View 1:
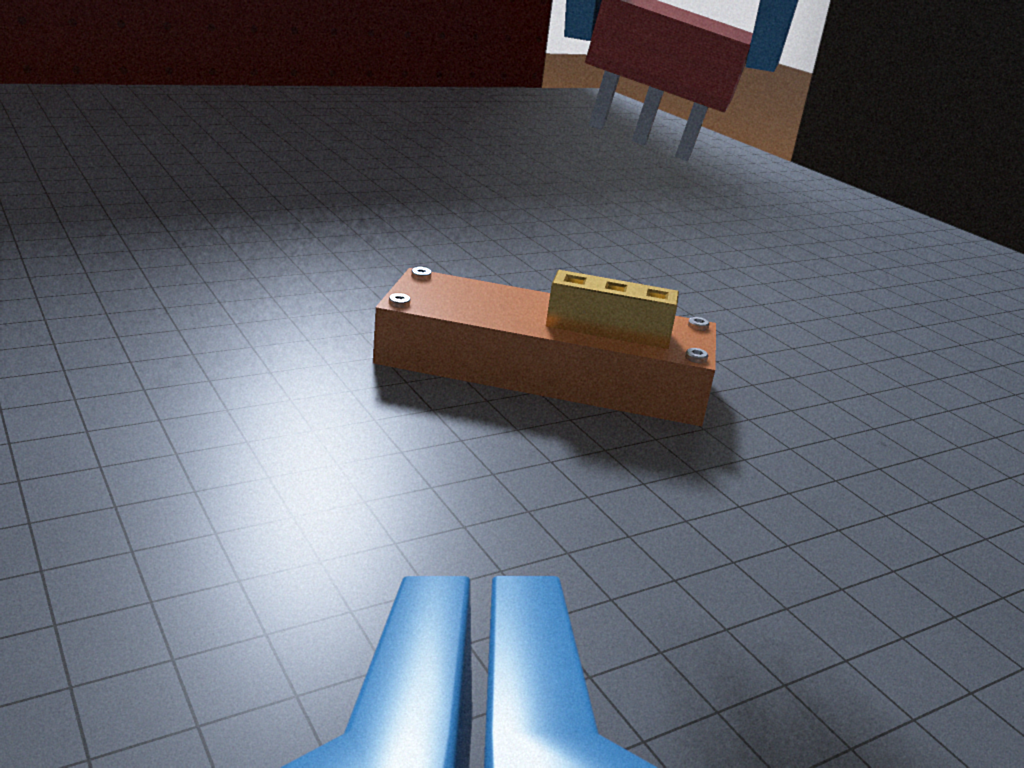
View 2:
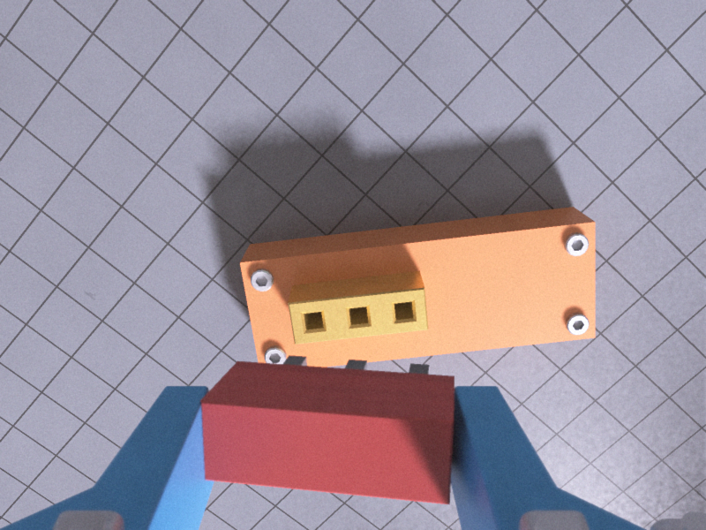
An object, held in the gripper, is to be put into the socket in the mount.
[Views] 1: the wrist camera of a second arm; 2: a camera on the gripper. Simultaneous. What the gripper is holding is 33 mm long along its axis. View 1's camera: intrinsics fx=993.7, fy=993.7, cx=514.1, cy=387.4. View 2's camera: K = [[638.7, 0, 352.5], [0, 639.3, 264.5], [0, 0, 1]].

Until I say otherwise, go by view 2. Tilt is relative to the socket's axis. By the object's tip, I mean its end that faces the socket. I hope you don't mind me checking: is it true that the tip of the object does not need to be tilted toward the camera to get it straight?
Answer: No
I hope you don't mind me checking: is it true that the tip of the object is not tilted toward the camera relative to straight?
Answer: Yes
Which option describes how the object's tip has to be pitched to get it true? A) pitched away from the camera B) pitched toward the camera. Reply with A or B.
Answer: B
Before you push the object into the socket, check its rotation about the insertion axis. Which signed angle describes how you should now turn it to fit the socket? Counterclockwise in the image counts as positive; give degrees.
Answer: +7°
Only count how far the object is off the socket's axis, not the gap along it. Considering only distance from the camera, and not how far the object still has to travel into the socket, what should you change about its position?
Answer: Move it farther from the camera
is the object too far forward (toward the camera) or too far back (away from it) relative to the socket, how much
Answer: too far forward, 8 mm
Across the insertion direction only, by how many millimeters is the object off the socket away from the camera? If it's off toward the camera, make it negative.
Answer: -8 mm
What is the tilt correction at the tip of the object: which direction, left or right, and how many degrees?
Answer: Left, 9°
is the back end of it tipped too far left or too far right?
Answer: left
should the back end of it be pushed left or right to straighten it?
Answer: right
